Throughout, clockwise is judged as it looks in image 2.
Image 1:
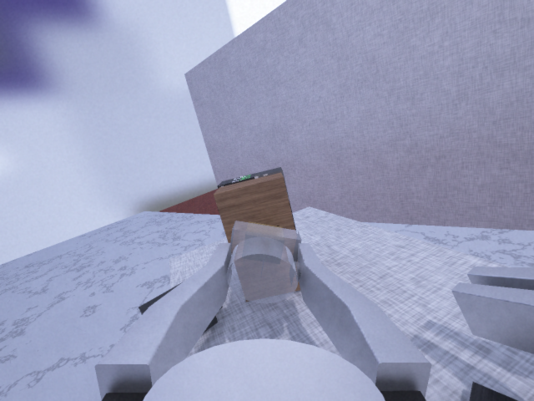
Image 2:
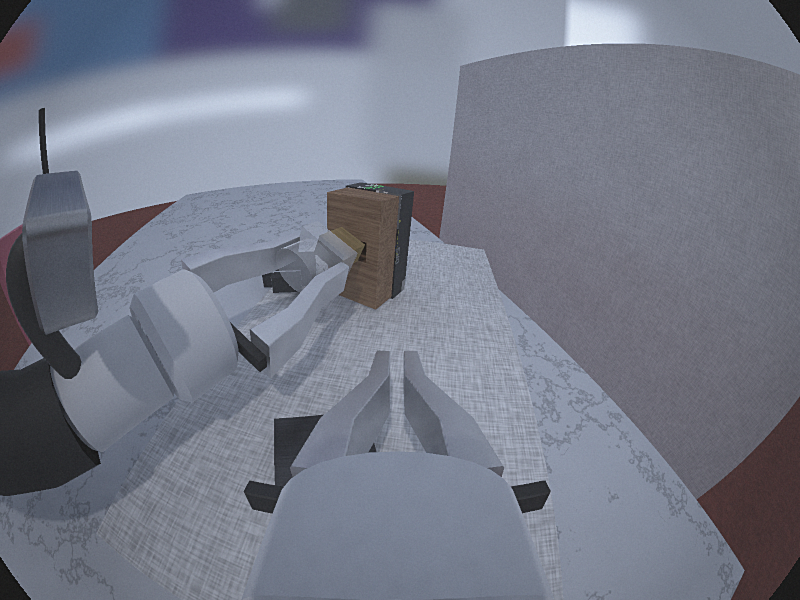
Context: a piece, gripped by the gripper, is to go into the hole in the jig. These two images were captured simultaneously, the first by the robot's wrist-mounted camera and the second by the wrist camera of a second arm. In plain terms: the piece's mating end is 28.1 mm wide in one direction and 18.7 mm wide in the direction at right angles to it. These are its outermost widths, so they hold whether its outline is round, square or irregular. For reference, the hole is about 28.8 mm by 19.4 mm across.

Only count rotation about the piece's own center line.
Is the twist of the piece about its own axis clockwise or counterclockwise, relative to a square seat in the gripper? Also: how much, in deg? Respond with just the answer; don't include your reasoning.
9.6 degrees clockwise

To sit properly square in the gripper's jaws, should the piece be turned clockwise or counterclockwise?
counterclockwise

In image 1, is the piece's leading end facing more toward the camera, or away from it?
away
